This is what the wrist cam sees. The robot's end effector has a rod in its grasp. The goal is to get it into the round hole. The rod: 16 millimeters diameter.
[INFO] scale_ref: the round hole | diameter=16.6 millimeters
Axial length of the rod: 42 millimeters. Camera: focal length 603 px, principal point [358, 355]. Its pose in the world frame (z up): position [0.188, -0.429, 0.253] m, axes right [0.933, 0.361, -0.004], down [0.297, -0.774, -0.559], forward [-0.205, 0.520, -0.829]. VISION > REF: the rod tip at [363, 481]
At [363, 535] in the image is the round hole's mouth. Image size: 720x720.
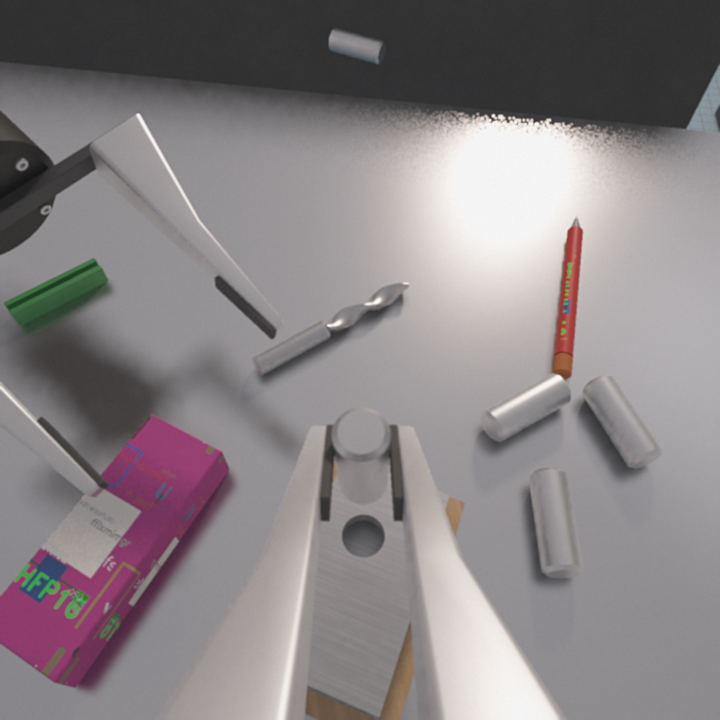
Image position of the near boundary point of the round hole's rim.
[363, 557]
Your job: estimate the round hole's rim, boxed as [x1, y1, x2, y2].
[341, 514, 384, 557]
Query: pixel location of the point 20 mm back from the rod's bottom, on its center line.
[362, 460]
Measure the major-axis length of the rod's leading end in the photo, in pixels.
38
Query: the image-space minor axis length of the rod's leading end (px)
37
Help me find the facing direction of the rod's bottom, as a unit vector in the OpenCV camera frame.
[0.02, 0.50, 0.87]
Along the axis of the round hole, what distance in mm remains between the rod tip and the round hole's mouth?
41.4 mm
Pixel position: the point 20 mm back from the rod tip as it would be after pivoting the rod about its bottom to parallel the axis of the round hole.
[363, 456]
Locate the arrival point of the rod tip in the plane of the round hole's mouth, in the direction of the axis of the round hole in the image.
[363, 523]
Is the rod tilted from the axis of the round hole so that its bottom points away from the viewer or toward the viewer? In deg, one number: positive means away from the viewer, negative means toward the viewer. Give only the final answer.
+4.0
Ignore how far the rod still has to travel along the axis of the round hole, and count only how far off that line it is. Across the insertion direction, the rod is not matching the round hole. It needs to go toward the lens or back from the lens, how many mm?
Toward the lens, 4.8 mm.
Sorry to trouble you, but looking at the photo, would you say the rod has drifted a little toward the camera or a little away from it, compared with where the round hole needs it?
away
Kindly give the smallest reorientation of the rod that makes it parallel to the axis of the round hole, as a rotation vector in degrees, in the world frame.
[-4, 0, 0]
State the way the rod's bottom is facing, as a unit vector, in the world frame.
[-0.01, 0.07, -1.00]
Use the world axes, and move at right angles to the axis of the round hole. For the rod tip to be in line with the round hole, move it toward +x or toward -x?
+x
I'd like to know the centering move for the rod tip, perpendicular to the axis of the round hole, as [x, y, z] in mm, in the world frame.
[1.8, -4.5, 0.0]
